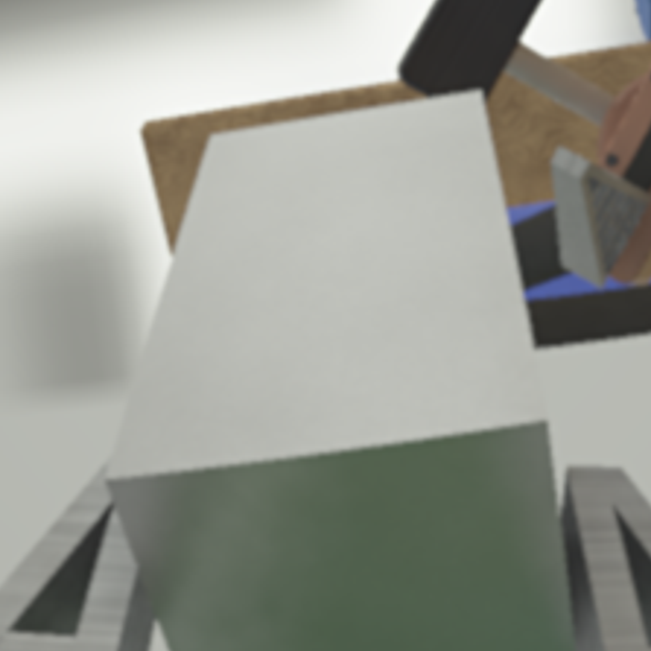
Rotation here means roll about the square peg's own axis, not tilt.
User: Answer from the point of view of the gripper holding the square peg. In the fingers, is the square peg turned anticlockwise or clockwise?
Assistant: anticlockwise
